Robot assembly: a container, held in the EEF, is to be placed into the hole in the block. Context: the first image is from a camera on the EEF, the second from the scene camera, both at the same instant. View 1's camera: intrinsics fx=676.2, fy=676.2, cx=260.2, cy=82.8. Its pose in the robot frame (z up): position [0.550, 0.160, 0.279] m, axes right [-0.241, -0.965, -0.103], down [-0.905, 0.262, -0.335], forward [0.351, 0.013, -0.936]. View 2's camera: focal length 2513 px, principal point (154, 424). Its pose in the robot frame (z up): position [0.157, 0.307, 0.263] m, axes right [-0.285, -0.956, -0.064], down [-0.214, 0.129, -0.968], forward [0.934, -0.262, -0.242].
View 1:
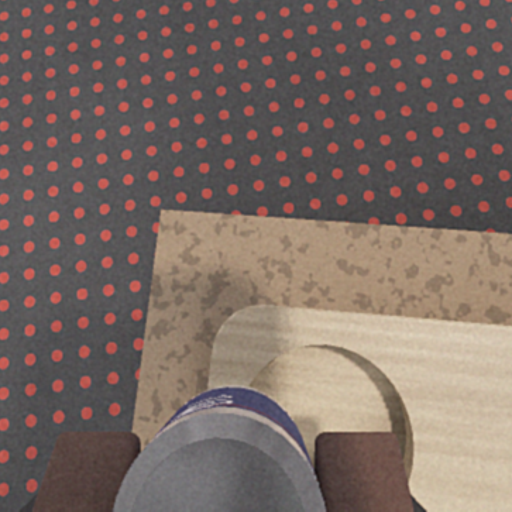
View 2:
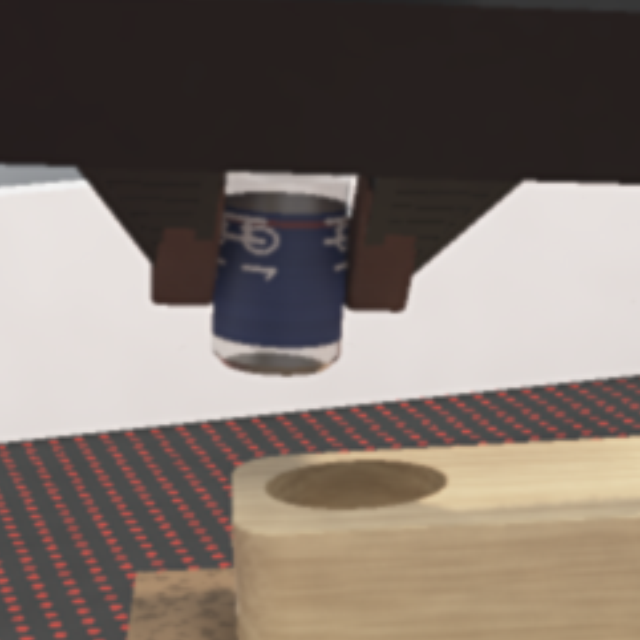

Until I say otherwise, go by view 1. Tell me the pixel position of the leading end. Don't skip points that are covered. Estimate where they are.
(231, 465)

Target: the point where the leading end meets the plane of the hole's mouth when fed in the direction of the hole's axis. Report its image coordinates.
(249, 441)

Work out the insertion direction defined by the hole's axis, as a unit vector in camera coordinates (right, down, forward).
[0.10, 0.34, 0.94]

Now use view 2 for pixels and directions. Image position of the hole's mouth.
(356, 483)

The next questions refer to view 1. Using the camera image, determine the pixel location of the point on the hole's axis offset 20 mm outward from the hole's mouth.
(320, 462)

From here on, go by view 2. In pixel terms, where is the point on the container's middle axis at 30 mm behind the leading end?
(284, 181)

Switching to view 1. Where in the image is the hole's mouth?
(322, 440)

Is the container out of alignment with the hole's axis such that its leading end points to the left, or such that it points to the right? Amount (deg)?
Left, 6°

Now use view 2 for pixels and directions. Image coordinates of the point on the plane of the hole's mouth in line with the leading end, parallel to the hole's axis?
(281, 489)

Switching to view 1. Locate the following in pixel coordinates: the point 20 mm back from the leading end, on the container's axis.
(224, 502)

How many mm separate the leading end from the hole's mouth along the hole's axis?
21.3 mm

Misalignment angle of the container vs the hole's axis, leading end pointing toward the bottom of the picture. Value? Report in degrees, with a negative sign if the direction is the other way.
-1

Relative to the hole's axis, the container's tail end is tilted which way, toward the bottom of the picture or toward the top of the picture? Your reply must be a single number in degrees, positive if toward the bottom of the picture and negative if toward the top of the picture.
1

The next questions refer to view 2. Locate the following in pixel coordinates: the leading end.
(274, 364)

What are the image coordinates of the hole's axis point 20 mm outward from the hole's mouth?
(350, 365)
